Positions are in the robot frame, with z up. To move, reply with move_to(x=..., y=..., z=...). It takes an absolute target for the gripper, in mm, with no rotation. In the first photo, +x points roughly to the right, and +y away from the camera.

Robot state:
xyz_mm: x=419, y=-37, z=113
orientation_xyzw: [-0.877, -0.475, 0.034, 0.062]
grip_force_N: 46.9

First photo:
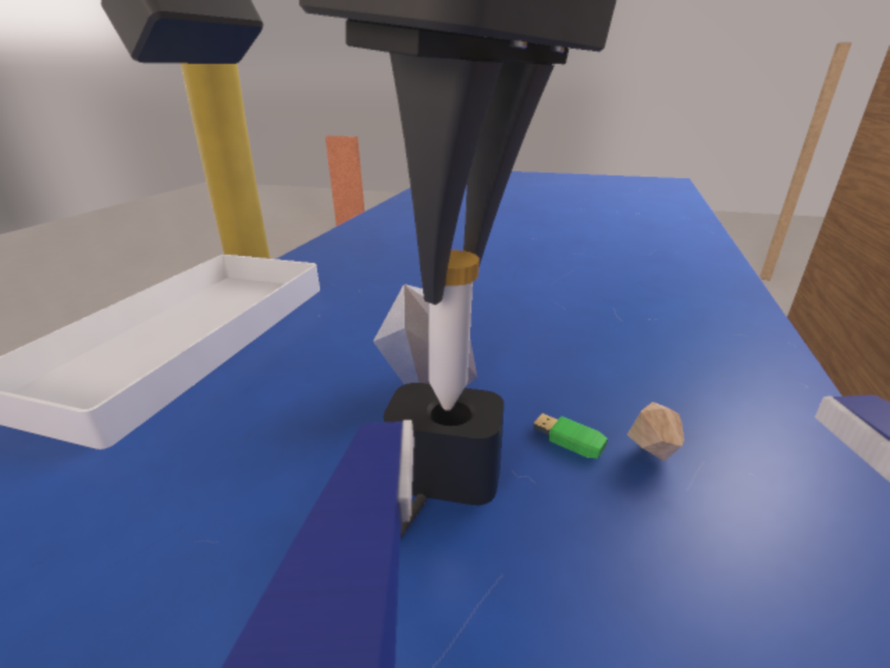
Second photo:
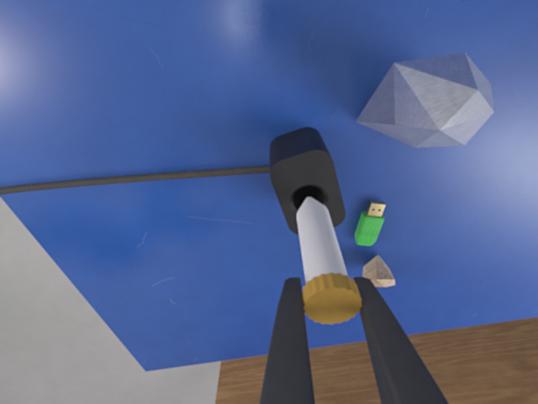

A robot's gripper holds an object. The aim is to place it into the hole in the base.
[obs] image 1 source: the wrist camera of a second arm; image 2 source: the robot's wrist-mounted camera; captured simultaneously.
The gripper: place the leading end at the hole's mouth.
move_to(x=421, y=-38, z=112)

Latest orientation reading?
[-0.877, -0.475, 0.034, 0.062]
